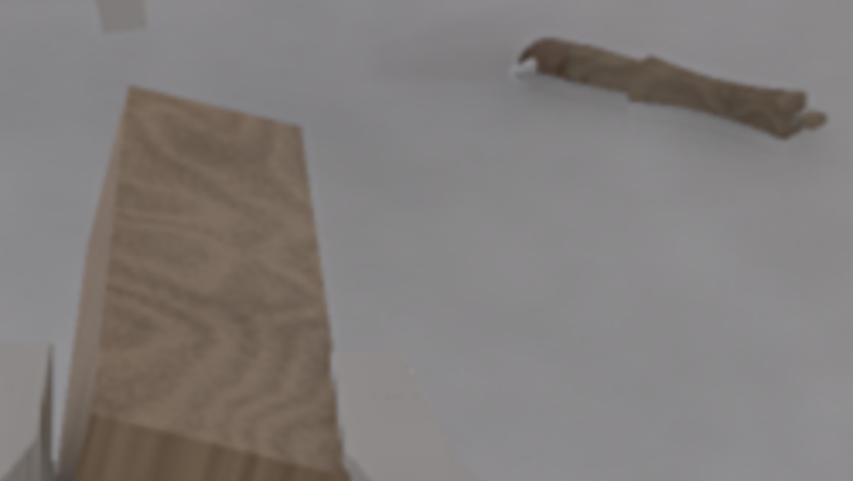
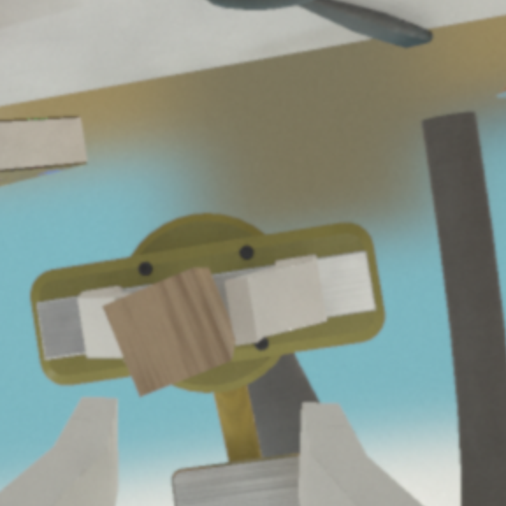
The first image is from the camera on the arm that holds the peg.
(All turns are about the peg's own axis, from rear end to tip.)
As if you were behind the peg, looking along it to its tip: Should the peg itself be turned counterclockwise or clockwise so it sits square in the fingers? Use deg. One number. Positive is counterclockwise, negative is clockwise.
14

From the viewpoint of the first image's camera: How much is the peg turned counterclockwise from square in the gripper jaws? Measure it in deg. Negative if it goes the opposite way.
-14

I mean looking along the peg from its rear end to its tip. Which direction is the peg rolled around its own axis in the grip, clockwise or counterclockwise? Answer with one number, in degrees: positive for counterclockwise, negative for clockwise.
-14

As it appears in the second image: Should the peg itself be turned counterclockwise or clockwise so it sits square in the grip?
Clockwise

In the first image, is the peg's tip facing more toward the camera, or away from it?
Away
